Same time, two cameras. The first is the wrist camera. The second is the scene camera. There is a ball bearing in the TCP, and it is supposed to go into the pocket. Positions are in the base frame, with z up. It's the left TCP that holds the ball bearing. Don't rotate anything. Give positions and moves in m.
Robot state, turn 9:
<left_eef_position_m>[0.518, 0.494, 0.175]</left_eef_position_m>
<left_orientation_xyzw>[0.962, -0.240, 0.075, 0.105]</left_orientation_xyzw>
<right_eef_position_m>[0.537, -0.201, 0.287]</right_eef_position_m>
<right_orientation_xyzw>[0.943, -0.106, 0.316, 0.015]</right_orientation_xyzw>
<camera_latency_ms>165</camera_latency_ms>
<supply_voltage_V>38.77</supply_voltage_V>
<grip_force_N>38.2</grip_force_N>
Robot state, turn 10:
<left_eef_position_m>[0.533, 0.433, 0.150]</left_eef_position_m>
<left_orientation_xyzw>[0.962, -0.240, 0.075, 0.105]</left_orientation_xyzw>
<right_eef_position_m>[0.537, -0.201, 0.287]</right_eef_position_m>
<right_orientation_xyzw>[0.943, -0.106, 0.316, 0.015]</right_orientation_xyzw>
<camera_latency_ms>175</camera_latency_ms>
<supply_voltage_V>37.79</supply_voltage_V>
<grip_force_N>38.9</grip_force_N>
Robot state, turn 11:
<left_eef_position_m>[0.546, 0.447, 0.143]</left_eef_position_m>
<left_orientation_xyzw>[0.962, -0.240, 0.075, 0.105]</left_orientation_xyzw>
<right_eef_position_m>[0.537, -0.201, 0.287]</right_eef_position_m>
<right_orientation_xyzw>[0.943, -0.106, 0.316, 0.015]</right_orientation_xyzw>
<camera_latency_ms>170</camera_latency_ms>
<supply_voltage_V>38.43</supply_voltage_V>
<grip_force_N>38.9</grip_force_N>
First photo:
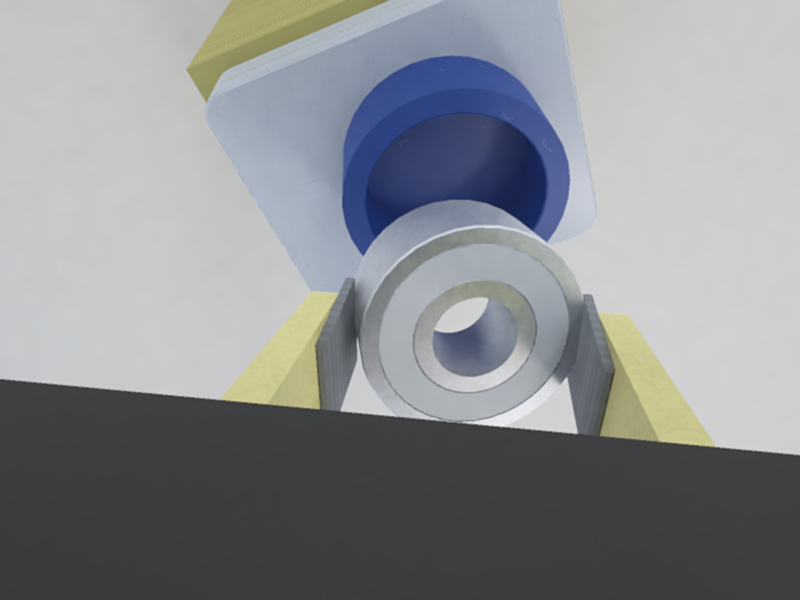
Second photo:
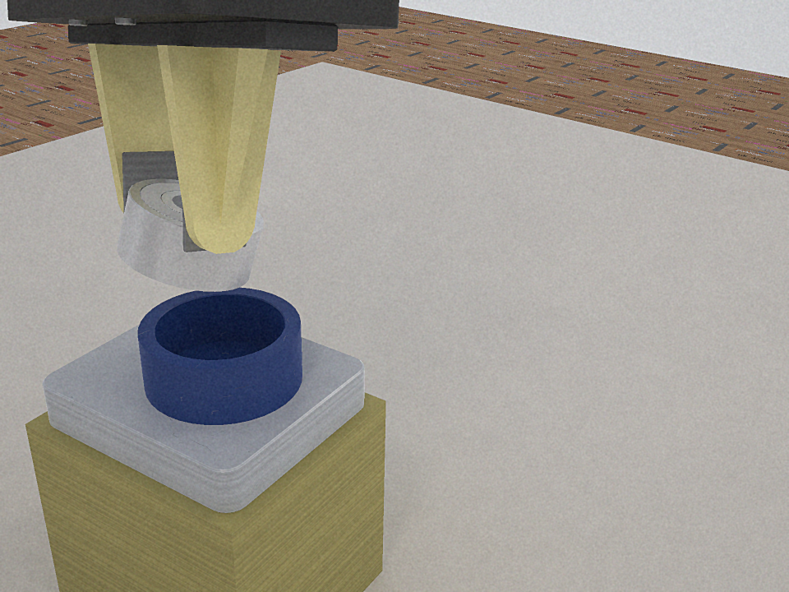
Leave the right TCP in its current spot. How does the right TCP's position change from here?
[0.000, 0.000, 0.000]
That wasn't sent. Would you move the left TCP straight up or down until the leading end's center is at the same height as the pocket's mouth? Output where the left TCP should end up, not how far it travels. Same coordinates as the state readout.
[0.546, 0.447, 0.120]
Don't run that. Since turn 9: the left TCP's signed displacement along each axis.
[0.028, -0.047, -0.032]
